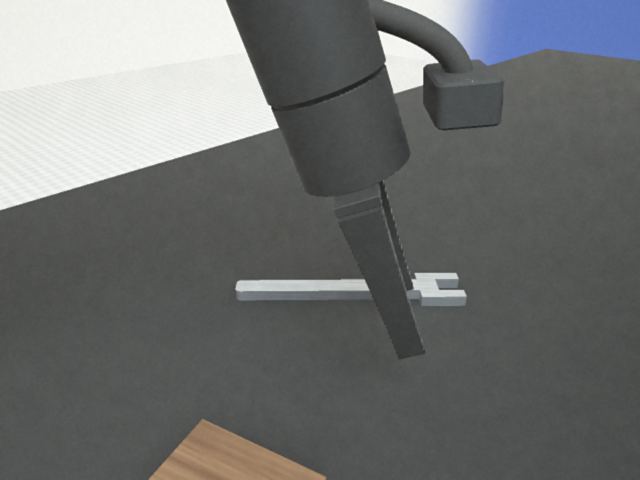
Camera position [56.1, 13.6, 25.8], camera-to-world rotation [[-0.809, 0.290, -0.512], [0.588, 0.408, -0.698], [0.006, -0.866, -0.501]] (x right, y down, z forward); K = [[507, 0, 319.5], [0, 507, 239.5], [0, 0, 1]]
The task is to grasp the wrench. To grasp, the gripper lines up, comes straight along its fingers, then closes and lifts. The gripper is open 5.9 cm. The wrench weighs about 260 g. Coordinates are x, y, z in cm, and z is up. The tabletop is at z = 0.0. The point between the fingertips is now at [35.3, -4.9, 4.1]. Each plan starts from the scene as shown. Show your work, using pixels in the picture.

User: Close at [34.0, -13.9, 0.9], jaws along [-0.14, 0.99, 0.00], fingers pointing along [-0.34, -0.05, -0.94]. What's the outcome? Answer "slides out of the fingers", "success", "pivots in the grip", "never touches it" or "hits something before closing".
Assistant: Open fingertips: [314, 272] and [364, 302]
Their height above the table: 0.9 cm
Way in: clear.
The fingers overlap it by 0.3 cm from their tips.
They meet a corner or a slope.
That's too steep for friction to hold.
Answer: slides out of the fingers

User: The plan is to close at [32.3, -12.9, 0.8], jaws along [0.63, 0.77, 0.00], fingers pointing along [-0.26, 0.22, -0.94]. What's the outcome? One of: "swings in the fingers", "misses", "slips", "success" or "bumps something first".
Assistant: Open fingertips: [361, 307] and [360, 267]
Their height above the table: 0.8 cm
Way in: clear.
The fingers overlap it by 0.4 cm from their tips.
Width at the pads: 1.6 cm
Once gripped, the pads press on it about 5° from head-on.
Weight: about 260 g
Center of mass: [359, 289]
The pads can hold that.
Answer: success
